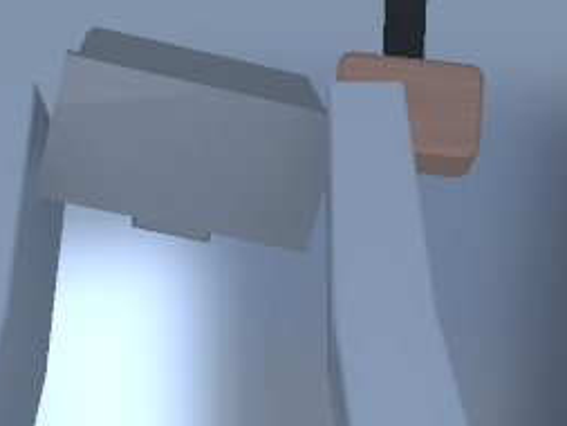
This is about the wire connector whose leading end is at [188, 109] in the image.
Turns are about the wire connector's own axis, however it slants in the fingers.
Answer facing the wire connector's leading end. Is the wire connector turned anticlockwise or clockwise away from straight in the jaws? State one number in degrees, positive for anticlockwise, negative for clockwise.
15
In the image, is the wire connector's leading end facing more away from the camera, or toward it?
away
